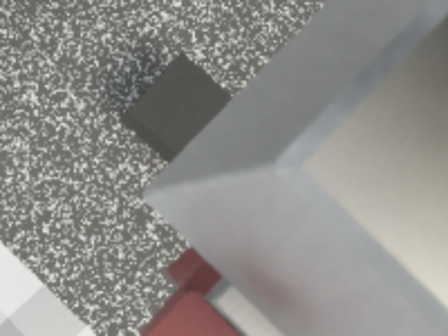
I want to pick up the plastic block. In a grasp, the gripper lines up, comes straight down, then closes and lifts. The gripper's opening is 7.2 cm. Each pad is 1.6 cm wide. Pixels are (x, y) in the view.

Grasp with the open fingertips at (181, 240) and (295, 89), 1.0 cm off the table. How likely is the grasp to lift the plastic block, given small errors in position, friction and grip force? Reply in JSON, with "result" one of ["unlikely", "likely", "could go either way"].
{"result": "could go either way"}
